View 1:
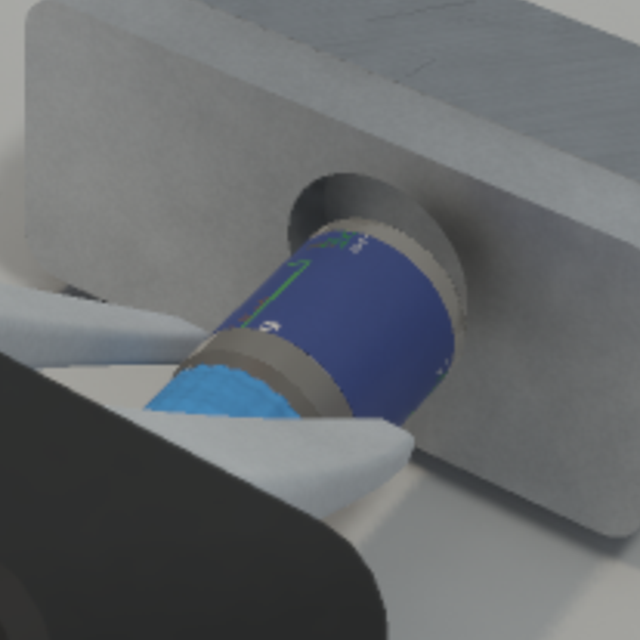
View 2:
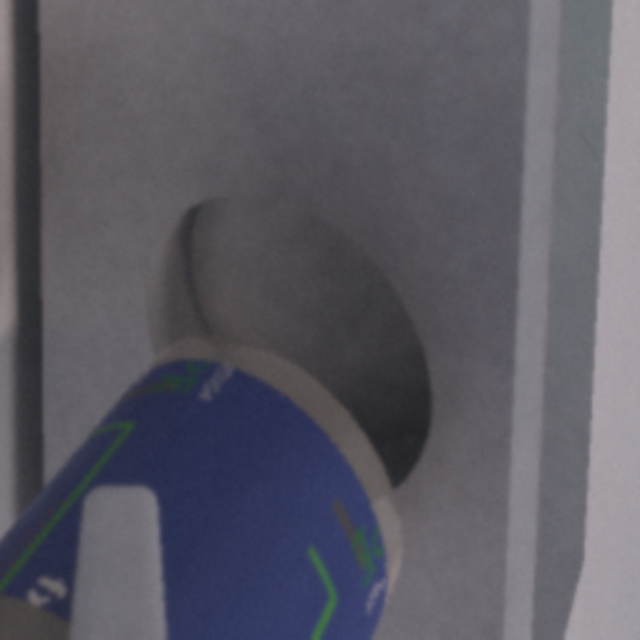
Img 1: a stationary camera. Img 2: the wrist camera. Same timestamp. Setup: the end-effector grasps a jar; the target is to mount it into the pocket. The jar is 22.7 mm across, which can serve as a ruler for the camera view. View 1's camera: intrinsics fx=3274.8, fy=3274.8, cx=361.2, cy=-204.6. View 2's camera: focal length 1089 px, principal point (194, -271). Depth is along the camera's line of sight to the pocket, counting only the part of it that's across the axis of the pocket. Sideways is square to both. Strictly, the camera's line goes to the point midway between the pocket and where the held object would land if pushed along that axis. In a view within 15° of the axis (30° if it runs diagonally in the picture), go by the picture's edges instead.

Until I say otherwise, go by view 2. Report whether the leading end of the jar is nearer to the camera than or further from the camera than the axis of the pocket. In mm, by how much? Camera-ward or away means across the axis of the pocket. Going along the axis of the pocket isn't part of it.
Further, 3.8 mm

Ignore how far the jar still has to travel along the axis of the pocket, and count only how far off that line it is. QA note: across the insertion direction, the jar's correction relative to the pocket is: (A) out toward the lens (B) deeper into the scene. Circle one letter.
A

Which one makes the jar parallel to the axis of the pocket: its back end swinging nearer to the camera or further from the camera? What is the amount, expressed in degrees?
Nearer, 2°
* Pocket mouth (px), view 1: (376, 267)
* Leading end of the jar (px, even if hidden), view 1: (391, 293)
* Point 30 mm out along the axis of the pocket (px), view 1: (234, 398)
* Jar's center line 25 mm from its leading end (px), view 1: (279, 408)
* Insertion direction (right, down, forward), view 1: [0.54, -0.39, 0.74]
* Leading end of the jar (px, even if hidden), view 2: (270, 461)
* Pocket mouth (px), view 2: (278, 350)
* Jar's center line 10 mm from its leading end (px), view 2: (206, 563)
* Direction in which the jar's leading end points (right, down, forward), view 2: [0.50, -0.13, 0.85]
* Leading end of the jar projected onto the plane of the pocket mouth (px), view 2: (298, 418)
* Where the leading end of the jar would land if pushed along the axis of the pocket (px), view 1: (414, 271)

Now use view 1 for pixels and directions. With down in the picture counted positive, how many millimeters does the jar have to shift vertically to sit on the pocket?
-3.4 mm
